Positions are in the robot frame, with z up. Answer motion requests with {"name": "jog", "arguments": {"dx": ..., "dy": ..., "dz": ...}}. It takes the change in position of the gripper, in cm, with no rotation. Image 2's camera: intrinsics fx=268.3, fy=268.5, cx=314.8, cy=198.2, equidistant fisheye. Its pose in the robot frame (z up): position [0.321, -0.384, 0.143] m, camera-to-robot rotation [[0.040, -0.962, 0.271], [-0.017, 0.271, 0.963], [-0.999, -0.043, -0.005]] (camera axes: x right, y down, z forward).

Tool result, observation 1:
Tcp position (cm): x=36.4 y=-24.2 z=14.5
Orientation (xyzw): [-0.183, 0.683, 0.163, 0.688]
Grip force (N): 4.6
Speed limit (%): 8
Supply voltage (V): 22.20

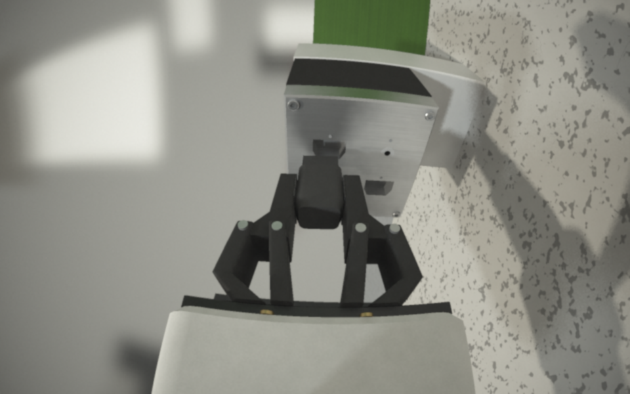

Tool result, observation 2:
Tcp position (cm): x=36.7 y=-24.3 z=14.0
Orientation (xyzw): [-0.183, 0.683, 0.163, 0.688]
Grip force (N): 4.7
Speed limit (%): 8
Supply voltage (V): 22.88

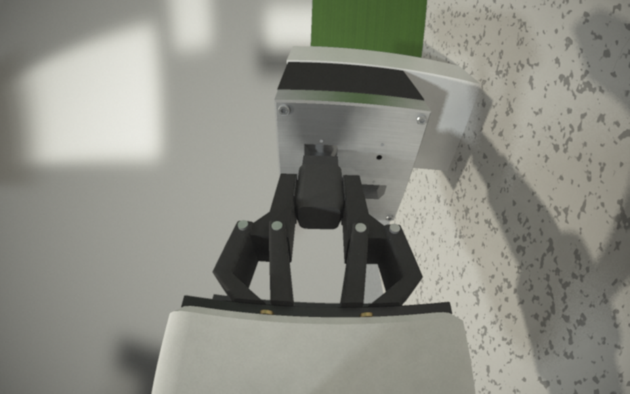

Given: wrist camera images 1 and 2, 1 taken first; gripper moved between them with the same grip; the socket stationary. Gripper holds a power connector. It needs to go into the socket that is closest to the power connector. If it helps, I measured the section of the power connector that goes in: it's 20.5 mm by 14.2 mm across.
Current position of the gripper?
x=36.7 y=-24.3 z=14.0
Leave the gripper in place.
{"name": "jog", "arguments": {"dx": 0.0, "dy": 0.0, "dz": 0.0}}
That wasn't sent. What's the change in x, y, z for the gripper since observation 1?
x=0.3 y=-0.1 z=-0.5
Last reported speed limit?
8%
